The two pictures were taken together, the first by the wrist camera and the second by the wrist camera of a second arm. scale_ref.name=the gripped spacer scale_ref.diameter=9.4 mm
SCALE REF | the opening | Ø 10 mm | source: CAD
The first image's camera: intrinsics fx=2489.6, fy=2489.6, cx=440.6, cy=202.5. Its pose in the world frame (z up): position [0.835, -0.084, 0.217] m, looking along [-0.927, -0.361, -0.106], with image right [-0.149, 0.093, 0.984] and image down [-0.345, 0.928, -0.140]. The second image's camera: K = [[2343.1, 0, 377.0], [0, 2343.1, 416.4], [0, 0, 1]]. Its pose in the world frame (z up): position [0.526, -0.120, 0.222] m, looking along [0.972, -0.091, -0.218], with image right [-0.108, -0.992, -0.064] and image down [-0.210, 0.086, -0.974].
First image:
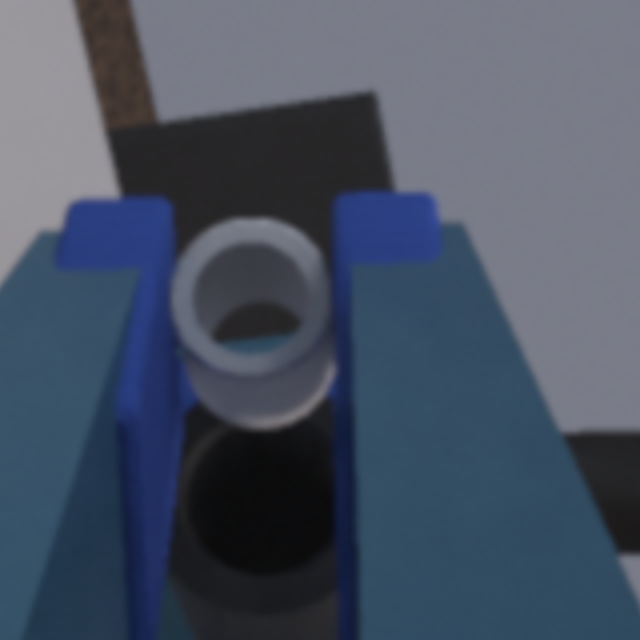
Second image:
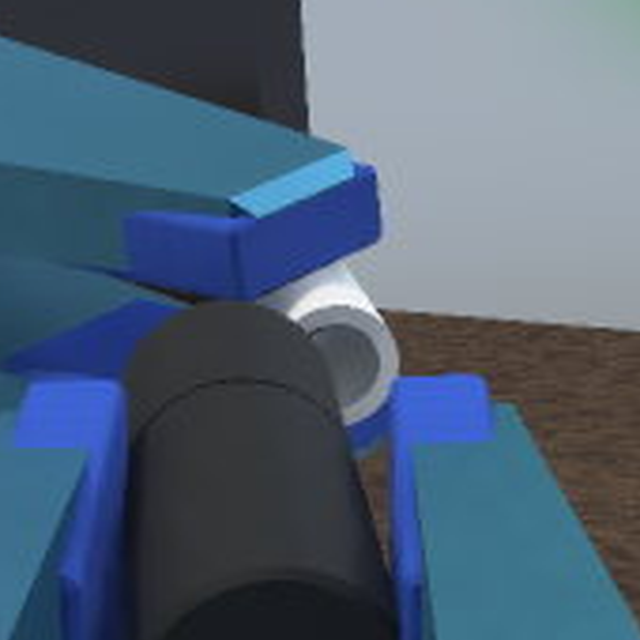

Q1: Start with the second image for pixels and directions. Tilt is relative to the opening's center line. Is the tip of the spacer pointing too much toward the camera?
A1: No

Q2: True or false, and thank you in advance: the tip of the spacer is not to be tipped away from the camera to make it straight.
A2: True

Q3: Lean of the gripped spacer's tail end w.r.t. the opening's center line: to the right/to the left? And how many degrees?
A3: left, 6 degrees

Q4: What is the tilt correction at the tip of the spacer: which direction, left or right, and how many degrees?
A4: Left, 6°

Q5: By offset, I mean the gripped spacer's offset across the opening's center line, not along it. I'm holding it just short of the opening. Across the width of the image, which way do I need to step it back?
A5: To the left.

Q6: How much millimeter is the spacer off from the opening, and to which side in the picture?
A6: 8.0 mm to the right

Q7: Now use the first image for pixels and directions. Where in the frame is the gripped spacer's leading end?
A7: (261, 353)

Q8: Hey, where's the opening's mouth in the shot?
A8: (265, 495)

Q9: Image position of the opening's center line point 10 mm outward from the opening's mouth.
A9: (254, 452)

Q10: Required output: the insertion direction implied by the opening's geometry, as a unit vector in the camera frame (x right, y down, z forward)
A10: [-0.01, 0.36, 0.93]

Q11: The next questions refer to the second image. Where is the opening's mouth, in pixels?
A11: (226, 403)

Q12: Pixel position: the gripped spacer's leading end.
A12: (334, 366)

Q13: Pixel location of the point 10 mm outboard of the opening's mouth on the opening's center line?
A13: (218, 355)

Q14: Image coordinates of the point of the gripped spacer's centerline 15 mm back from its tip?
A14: (295, 300)

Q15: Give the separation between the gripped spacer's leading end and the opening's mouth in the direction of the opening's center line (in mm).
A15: 4.0 mm

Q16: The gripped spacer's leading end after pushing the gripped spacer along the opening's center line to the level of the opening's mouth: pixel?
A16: (340, 386)

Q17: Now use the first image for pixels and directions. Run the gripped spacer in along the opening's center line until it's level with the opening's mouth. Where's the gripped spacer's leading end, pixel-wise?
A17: (264, 372)
